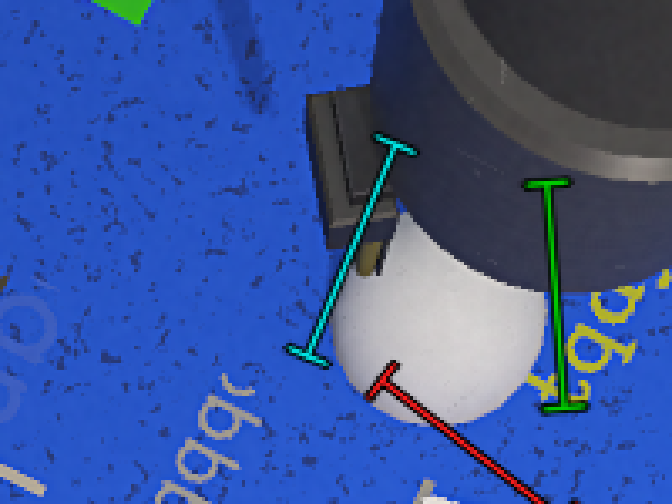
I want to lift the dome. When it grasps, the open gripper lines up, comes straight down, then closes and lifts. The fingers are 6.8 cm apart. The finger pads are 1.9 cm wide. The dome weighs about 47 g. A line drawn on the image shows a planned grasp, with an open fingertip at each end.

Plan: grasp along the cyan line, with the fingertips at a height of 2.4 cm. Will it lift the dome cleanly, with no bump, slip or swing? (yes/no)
no
